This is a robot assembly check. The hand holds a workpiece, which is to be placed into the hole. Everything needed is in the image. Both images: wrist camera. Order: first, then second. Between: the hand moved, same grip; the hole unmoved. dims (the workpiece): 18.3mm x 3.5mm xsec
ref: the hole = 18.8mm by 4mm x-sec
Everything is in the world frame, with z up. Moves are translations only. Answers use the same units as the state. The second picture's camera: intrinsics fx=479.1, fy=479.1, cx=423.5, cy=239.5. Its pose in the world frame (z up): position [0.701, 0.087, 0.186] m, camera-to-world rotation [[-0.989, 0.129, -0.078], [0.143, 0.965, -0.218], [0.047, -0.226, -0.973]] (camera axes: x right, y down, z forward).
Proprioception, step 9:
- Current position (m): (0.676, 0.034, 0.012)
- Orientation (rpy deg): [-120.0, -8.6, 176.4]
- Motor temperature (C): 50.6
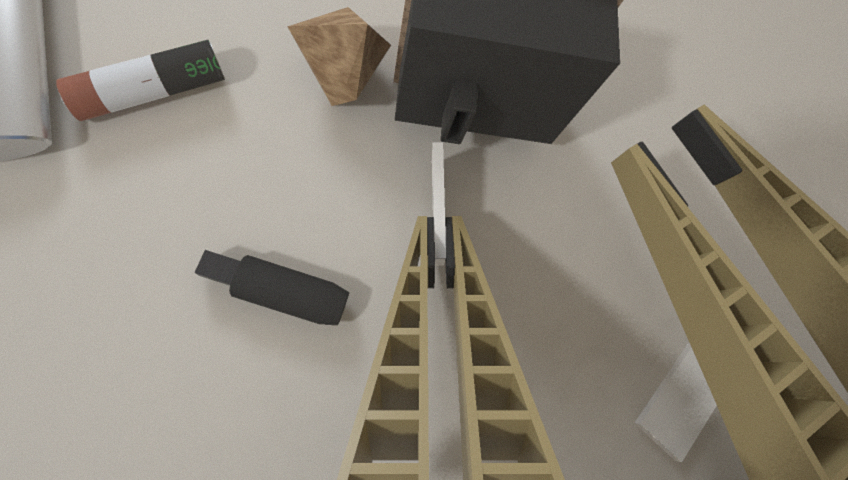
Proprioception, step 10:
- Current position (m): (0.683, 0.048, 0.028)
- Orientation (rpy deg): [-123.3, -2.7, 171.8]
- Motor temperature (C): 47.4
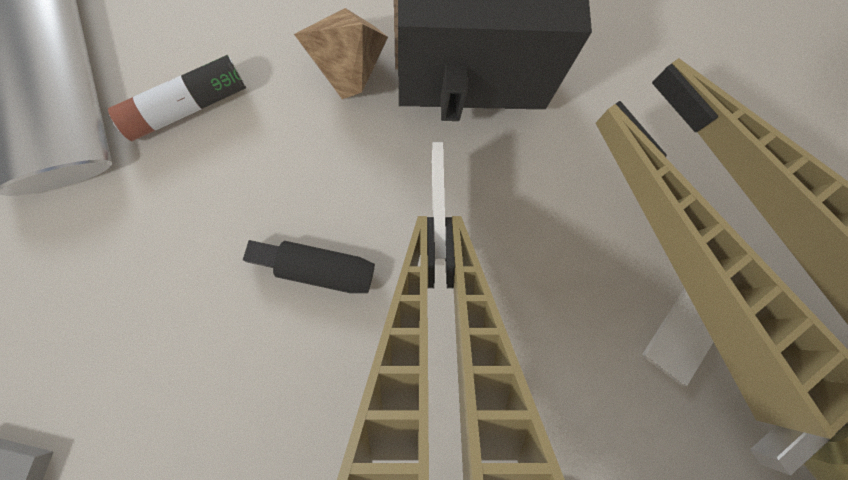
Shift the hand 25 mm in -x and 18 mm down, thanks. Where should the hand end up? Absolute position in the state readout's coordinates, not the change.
(0.658, 0.048, 0.010)
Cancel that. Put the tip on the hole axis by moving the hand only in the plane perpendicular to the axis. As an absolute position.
(0.677, 0.049, 0.027)
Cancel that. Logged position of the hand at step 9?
(0.676, 0.034, 0.012)
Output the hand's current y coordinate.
0.048
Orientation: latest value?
[-123.3, -2.7, 171.8]
